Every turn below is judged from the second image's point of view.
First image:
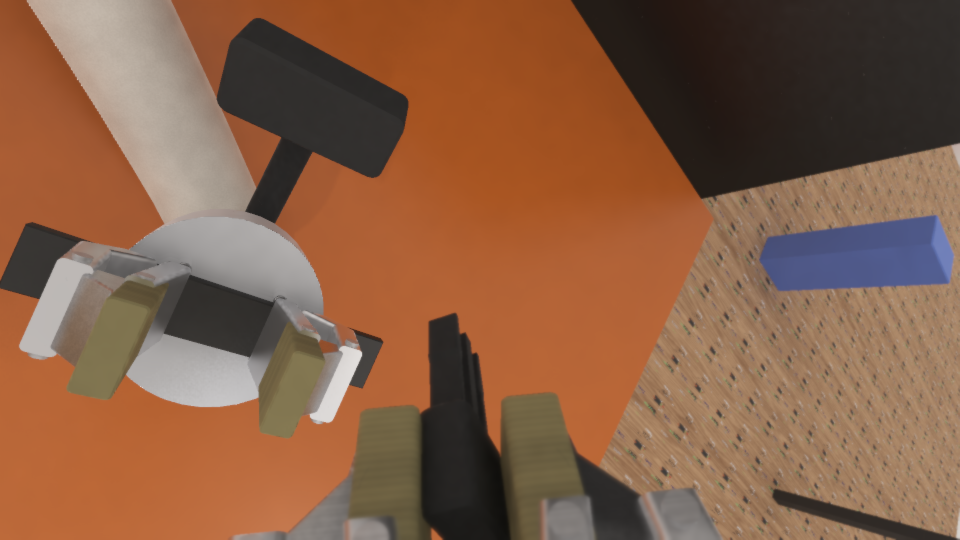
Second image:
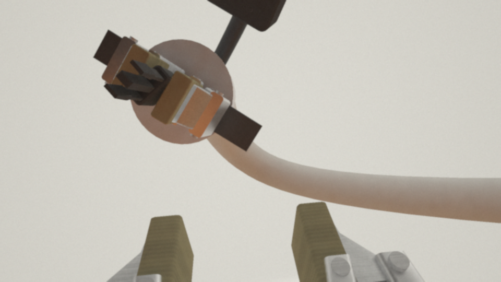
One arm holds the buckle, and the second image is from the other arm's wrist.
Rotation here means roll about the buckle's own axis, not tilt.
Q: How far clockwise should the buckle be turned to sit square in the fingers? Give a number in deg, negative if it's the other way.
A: -18
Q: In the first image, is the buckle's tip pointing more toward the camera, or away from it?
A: away
